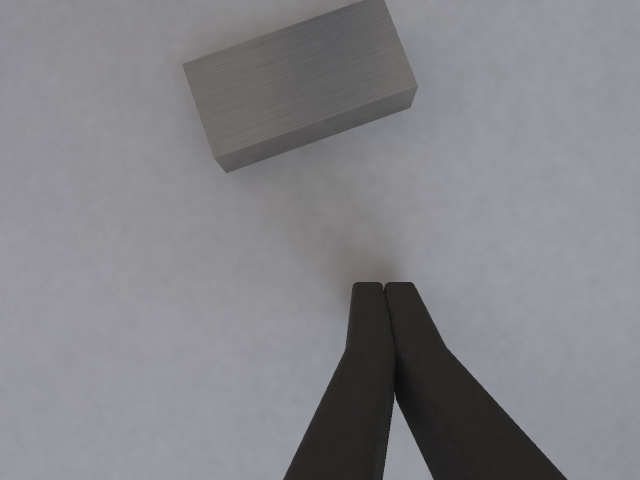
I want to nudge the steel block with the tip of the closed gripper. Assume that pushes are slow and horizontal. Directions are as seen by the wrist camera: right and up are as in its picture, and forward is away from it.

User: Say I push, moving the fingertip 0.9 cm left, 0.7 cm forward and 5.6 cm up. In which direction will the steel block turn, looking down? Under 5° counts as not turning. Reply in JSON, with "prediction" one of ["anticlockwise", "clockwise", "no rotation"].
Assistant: {"prediction": "anticlockwise"}
